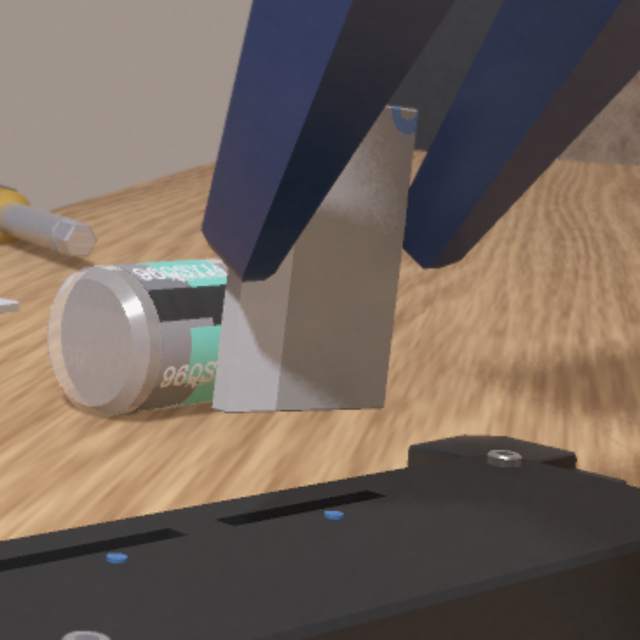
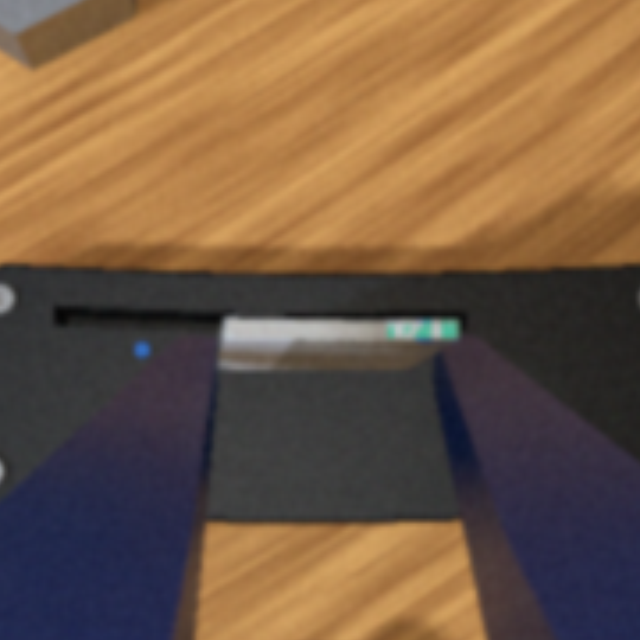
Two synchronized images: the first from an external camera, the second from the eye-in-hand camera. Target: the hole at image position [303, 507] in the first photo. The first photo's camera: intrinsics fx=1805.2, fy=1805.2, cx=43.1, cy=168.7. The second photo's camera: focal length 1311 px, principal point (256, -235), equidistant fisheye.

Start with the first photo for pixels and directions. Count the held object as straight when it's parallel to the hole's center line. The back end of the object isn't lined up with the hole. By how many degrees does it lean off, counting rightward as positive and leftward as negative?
+3°
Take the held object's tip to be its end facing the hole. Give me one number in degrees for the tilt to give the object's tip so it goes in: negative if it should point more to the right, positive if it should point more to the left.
-3°
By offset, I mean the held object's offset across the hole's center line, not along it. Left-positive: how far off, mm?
0.9 mm
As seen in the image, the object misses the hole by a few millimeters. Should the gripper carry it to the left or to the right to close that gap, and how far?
To the right, 0.9 mm
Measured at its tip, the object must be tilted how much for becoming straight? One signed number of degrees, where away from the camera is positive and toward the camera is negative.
+3°
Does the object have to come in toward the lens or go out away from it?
out
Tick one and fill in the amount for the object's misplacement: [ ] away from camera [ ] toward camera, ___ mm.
Toward camera, 11.6 mm
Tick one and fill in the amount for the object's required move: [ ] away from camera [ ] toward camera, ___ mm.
Away from camera, 11.6 mm
